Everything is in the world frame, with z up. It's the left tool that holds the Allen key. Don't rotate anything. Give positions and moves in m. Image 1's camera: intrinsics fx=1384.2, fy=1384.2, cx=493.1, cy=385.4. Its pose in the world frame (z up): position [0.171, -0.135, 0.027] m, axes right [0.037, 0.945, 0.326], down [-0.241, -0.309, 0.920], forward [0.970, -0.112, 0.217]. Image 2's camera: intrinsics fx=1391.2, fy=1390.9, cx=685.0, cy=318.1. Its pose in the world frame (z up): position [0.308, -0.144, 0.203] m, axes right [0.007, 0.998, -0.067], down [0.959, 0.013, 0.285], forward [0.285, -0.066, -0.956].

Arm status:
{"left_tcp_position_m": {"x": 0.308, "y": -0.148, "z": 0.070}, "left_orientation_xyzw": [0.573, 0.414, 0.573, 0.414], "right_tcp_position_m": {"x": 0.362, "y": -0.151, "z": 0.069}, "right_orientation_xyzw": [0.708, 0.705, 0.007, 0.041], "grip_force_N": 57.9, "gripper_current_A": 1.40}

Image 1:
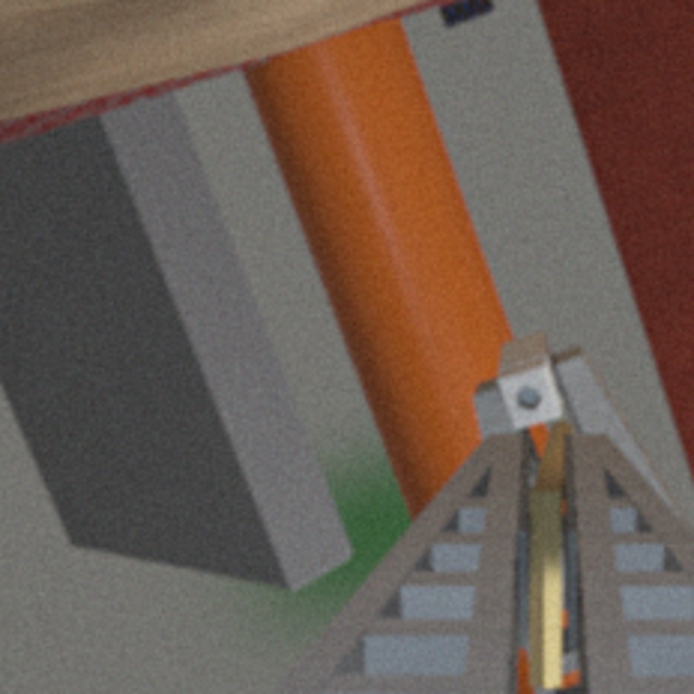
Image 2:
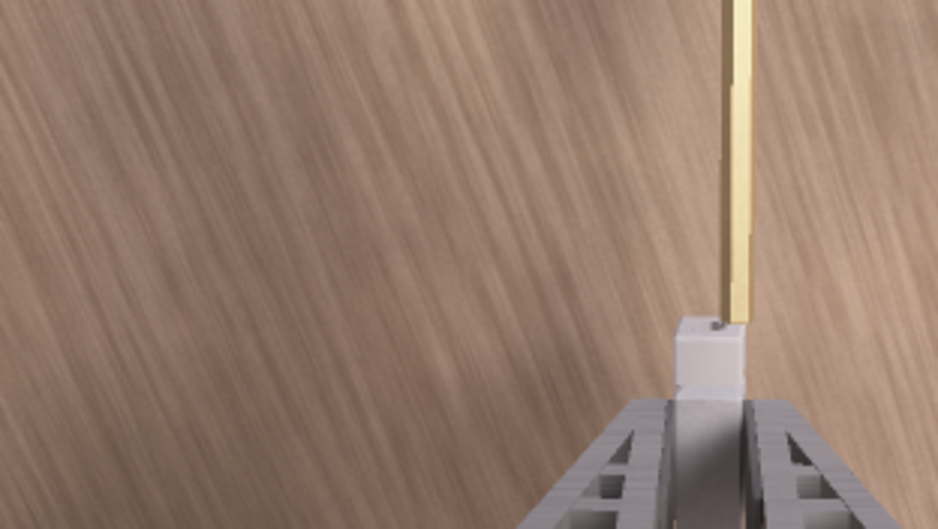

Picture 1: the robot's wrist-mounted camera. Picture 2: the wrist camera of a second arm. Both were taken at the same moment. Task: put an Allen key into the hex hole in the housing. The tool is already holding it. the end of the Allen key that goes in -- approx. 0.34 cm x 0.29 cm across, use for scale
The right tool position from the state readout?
{"x": 0.362, "y": -0.151, "z": 0.069}
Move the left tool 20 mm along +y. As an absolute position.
{"x": 0.308, "y": -0.128, "z": 0.070}
